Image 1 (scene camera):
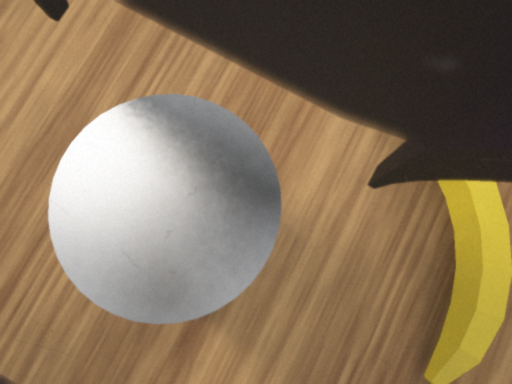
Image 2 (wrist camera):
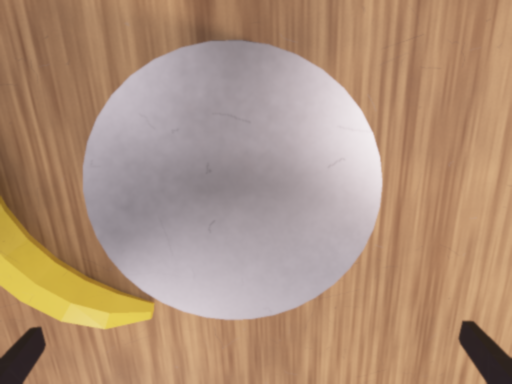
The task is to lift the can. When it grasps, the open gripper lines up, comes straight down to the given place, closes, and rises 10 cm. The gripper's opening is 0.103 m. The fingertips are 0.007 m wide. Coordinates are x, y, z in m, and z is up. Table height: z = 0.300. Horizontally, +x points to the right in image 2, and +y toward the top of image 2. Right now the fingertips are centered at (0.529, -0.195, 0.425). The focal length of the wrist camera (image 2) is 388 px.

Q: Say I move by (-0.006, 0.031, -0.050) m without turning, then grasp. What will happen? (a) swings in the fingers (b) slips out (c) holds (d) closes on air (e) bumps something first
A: c

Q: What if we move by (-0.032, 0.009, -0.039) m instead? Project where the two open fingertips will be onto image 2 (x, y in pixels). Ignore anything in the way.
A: (0, 231) and (311, 228)
